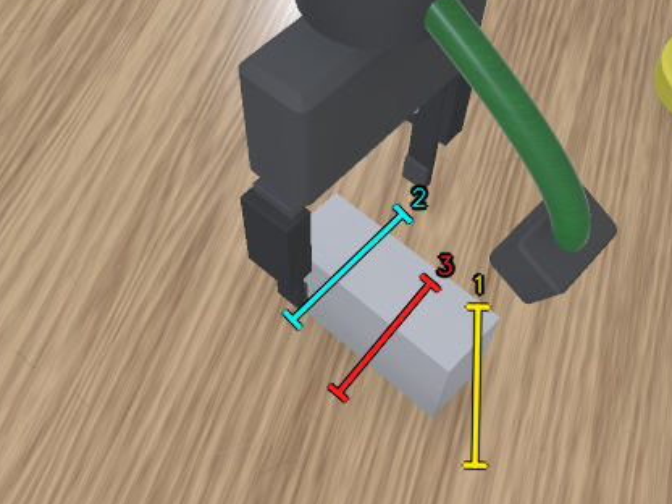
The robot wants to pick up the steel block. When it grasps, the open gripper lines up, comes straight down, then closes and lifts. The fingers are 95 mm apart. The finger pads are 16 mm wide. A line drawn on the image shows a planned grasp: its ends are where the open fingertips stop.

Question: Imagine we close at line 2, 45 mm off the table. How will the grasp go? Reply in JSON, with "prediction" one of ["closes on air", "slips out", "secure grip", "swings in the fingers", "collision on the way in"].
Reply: {"prediction": "swings in the fingers"}
